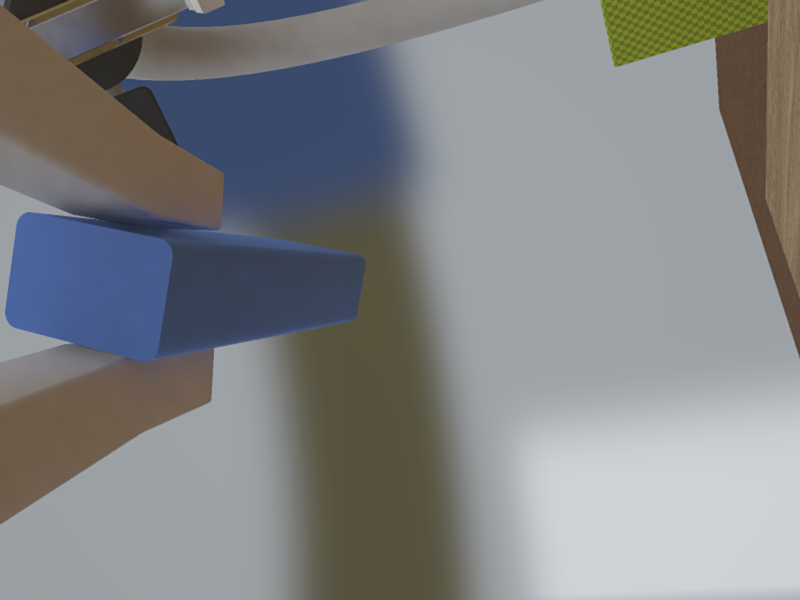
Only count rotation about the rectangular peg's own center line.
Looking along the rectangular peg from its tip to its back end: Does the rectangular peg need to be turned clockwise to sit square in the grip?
yes

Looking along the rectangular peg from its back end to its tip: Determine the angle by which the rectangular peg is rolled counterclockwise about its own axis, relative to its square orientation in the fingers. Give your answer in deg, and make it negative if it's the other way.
-8

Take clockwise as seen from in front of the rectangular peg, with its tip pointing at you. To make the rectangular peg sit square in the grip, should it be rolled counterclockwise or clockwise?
clockwise

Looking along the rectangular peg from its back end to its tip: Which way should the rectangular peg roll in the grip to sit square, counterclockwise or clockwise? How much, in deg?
8° counterclockwise
